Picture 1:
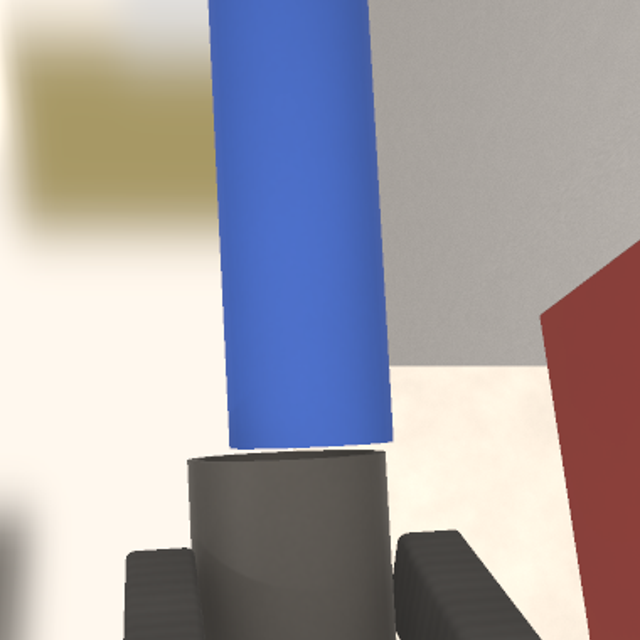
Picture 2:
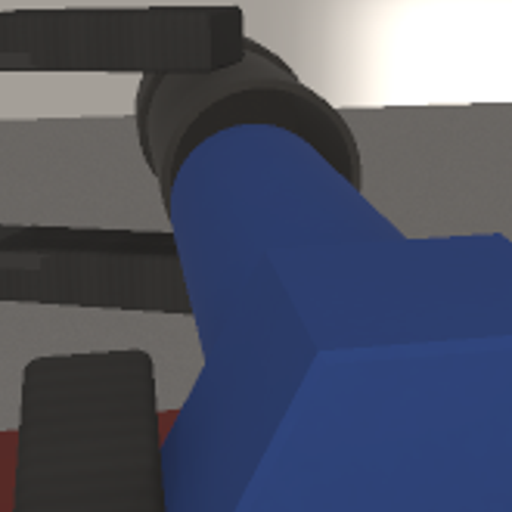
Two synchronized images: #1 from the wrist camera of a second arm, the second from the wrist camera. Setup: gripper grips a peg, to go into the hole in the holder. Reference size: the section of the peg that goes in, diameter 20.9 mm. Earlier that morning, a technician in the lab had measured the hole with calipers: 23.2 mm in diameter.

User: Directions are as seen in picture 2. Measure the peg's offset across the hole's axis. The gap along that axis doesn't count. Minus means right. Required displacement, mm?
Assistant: -1.3 mm

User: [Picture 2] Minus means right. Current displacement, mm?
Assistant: 1.3 mm

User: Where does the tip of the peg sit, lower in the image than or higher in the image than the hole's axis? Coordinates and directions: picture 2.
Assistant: lower

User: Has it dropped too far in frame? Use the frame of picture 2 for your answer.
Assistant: Yes
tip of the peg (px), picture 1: (310, 444)
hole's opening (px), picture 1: (284, 455)
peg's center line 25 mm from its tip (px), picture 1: (300, 253)
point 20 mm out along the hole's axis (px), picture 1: (276, 303)
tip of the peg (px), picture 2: (253, 206)
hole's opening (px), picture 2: (262, 179)
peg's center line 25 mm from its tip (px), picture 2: (283, 258)
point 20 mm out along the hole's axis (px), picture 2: (286, 214)
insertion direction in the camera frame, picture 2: [-0.13, -0.08, 0.99]
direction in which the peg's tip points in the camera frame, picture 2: [-0.13, -0.08, 0.99]
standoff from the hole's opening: 1.3 mm
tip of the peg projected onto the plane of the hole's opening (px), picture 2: (252, 204)
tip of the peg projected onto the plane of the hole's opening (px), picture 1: (310, 454)
